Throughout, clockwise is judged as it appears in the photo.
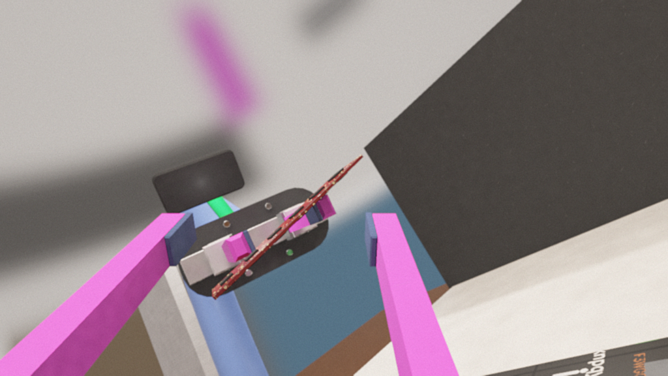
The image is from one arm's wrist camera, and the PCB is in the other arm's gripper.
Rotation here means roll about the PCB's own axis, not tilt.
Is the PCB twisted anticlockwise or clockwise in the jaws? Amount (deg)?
18.7° anticlockwise
